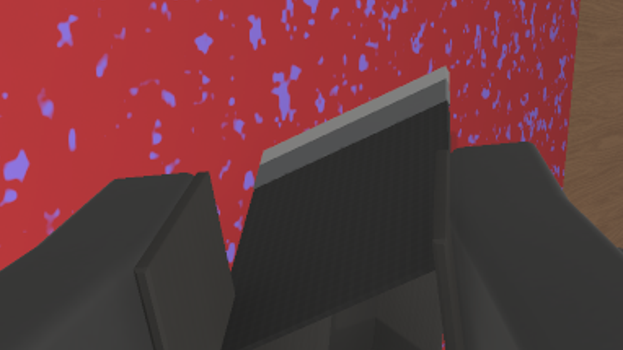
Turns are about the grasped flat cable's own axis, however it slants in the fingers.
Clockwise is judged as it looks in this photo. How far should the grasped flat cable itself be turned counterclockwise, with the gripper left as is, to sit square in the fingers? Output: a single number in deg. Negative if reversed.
-22
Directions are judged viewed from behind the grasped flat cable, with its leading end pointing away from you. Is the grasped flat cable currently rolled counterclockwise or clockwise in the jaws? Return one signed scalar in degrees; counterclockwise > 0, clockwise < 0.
22
